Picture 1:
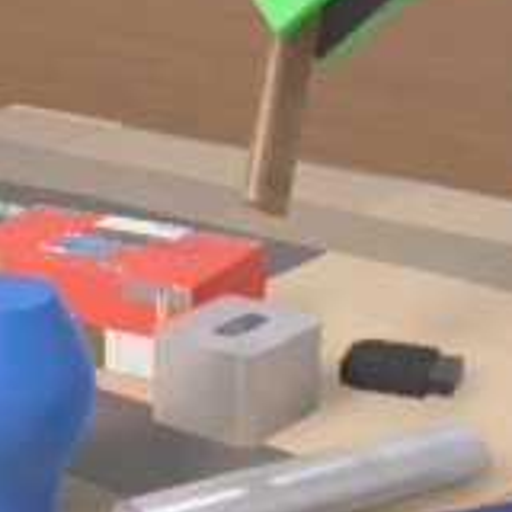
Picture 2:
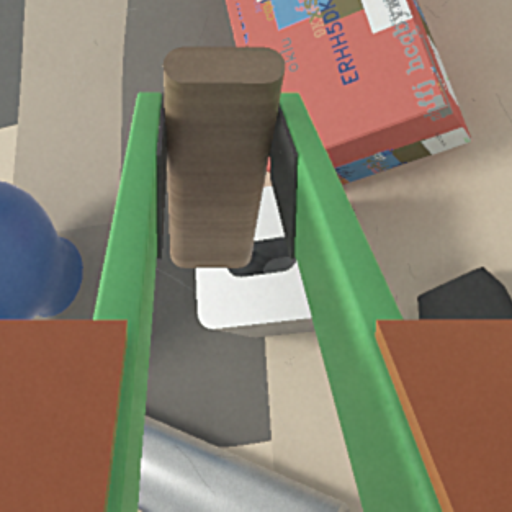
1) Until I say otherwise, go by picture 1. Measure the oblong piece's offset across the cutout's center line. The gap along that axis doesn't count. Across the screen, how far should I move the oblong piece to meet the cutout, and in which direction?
6 mm to the left
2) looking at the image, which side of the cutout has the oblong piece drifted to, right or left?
right
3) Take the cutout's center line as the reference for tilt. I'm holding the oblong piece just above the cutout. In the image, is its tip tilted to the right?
No
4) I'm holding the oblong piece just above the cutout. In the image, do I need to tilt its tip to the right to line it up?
Yes
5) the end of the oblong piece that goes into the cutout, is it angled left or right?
left
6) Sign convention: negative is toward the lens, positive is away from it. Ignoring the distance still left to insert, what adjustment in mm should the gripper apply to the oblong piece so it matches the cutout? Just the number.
1
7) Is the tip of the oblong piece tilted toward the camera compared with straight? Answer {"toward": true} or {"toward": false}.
{"toward": true}
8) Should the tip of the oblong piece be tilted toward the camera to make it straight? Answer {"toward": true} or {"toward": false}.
{"toward": false}
